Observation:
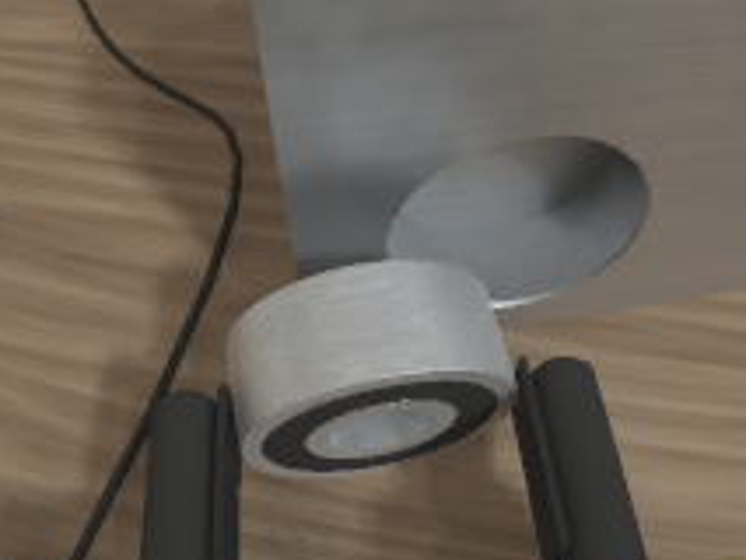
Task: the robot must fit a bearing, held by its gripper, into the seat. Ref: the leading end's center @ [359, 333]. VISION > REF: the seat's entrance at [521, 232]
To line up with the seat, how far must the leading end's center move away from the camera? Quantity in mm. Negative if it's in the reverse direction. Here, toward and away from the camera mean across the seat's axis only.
-4

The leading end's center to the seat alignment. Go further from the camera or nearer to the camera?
Nearer

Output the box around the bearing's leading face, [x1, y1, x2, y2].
[225, 260, 488, 388]

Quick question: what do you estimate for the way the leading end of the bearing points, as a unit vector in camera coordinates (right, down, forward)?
[-0.19, -0.77, 0.61]

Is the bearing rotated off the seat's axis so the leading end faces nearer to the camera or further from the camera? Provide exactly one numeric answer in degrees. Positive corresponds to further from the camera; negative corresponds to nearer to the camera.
-5

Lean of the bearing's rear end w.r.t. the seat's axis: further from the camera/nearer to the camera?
Further

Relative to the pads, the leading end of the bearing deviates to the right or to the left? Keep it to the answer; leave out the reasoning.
Left

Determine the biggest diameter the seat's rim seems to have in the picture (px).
265 px

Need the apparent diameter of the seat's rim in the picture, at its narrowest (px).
154 px

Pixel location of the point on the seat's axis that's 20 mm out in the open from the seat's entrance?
[550, 332]

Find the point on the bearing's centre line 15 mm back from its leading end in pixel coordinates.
[377, 415]

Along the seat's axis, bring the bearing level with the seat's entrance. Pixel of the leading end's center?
[352, 281]

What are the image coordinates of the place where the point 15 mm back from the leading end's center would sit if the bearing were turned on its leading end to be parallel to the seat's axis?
[369, 413]

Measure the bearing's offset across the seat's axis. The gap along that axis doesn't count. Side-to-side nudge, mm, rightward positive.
30 mm

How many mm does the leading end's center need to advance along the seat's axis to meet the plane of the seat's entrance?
11 mm
